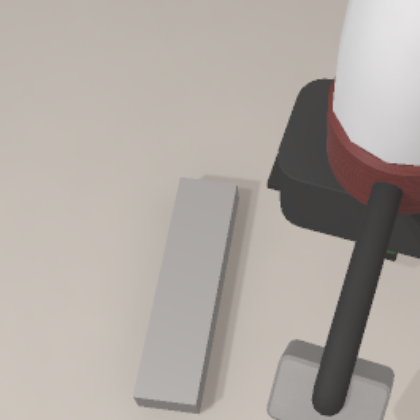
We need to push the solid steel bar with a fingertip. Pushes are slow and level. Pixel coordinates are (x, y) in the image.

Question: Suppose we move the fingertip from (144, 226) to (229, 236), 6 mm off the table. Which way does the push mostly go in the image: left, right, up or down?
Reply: right

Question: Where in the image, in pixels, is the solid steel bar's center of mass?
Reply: (189, 291)

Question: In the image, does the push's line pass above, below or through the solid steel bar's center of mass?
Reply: Above it

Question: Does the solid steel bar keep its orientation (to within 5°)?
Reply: No
